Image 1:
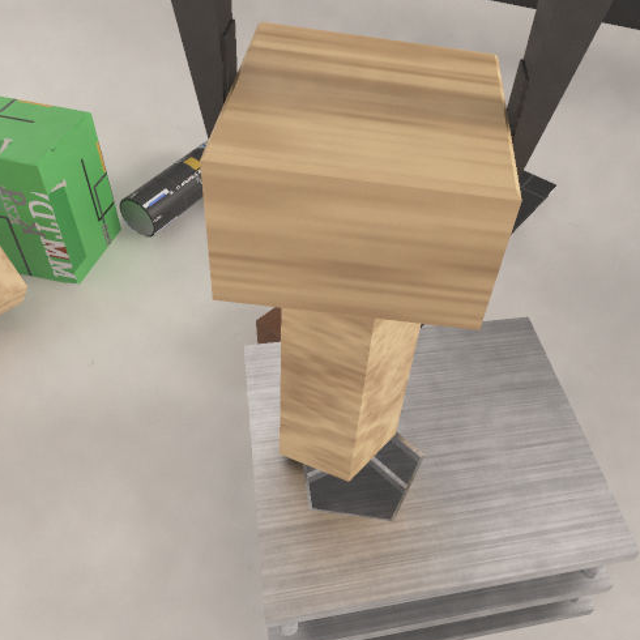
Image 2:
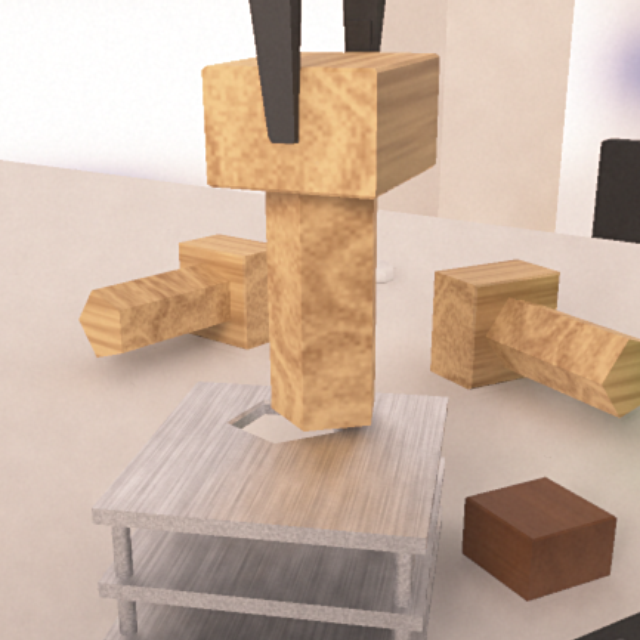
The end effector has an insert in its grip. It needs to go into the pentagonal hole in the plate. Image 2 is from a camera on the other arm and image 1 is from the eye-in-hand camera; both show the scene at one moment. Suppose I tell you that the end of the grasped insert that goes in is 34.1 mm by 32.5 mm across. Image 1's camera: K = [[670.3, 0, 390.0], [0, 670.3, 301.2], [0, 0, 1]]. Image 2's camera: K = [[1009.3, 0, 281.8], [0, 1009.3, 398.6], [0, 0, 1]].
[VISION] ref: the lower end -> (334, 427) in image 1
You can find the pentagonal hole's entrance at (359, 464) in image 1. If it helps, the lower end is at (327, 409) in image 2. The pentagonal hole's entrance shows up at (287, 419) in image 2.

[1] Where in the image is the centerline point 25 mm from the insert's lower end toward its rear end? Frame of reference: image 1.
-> (340, 374)

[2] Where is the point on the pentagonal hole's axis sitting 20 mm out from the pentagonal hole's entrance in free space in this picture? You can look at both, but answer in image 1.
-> (363, 424)

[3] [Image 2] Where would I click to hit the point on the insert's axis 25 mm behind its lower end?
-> (326, 335)

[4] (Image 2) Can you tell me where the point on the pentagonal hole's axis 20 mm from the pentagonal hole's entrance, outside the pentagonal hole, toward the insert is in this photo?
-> (287, 359)

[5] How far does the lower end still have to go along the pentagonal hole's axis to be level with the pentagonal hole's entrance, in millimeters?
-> 2.1 mm

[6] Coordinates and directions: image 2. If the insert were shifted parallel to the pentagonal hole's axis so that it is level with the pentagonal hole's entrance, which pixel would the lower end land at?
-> (327, 416)

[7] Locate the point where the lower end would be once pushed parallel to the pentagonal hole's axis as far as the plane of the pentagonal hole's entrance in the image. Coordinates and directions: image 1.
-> (334, 431)

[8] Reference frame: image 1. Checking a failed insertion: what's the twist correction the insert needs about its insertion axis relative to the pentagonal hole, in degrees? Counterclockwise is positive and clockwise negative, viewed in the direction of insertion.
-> 14°

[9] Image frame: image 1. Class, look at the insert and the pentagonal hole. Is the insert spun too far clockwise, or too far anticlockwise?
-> clockwise

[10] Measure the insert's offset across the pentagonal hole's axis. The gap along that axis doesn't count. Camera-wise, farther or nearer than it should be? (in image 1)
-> Farther
